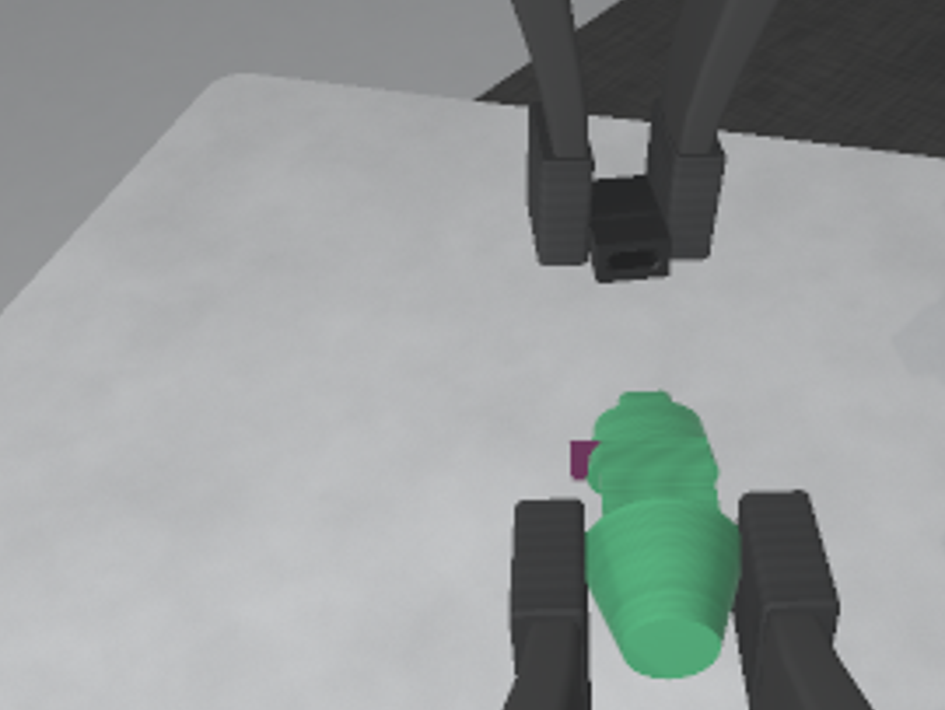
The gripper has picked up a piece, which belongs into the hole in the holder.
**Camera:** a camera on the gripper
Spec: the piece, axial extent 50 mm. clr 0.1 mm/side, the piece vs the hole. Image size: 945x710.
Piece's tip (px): (644, 398)
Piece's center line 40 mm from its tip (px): (664, 587)
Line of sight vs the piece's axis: 35.0°
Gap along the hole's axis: 23 mm
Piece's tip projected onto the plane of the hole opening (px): (619, 313)
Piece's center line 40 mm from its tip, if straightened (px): (703, 598)
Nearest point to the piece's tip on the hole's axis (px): (661, 344)
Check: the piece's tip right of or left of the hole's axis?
Left
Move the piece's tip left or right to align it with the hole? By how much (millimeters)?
Right, 5 mm
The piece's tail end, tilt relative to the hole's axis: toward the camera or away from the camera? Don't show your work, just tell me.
Toward
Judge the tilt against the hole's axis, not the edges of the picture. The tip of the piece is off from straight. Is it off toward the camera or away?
away
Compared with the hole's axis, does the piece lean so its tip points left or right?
Right
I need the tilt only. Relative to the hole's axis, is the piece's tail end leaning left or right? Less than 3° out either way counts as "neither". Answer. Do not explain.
Left
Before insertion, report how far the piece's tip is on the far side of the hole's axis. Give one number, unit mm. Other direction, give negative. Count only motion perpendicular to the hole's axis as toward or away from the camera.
9
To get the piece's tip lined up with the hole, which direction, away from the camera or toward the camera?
Toward
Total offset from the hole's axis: 10 mm
